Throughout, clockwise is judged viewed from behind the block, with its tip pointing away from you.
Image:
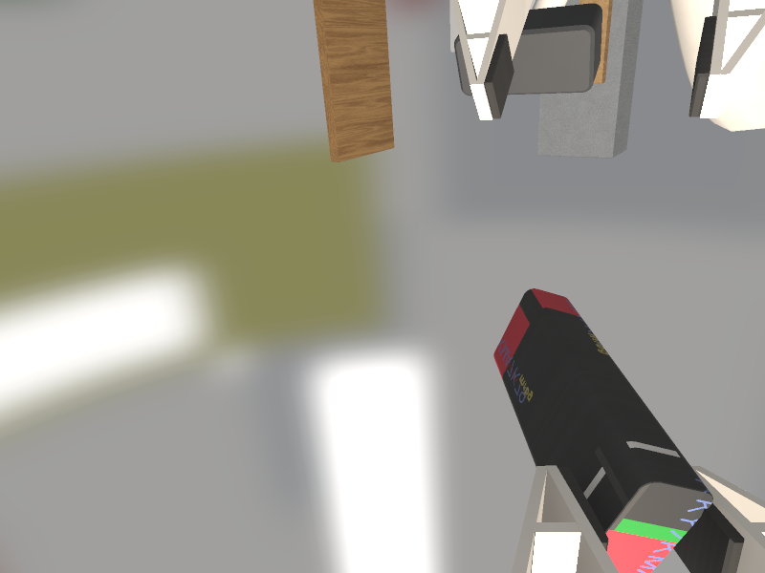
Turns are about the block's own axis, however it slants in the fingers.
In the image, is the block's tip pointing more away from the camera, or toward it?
Away
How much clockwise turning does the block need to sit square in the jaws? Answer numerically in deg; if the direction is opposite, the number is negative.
-18
